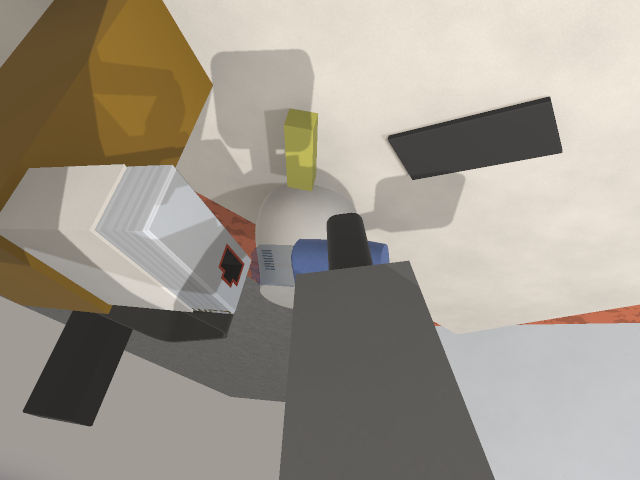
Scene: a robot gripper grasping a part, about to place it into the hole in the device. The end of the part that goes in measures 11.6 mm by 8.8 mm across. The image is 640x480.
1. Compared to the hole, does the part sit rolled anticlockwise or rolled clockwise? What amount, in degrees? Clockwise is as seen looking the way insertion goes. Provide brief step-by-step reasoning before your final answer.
Across its leading end, its midline runs from (254, 248) to (261, 279)
Matched to the hole, that would run from (250, 255) to (264, 272)
So it's rolled about 33° clockwise
So: clockwise, 33°
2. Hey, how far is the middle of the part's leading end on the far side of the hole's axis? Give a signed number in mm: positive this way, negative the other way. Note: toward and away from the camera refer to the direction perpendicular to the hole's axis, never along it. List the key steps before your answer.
Leading end at (258, 264), hole at (232, 265)
Gap along the axis ≈ 9.7 mm
Pushed straight in, it lands at (232, 263)
Its miss has a component of 0.4 px further from the camera
Scale that way ≈ 1.56 px/mm
Offset = 0.4 / 1.56 = 0.3 mm
So: 0.3
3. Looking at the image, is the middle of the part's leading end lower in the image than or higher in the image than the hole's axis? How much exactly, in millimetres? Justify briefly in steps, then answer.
Leading end at (258, 264), hole at (232, 265)
Gap along the axis ≈ 9.7 mm
Pushed straight in, it lands at (232, 263)
Its miss has a component of 2.3 px toward the top of the picture
Scale that way ≈ 2.97 px/mm
Offset = 2.3 / 2.97 = 0.8 mm
So: higher, 0.8 mm
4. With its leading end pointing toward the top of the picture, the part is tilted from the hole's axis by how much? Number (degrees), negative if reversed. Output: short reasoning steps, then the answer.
Leading end at (258, 264)
20 mm back along its center line: (314, 267)
If it were straight, that would be at (314, 267)
The difference has a component of 0.0 px toward the bottom of the picture
At about 3.17 px/mm, that's 0.0 / 3.17 = 0.0 mm
Its tail end leans asin(0.0 / 20) = 0° that way
So: 0
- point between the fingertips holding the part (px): (348, 258)
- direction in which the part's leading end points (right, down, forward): [-0.93, -0.02, 0.36]
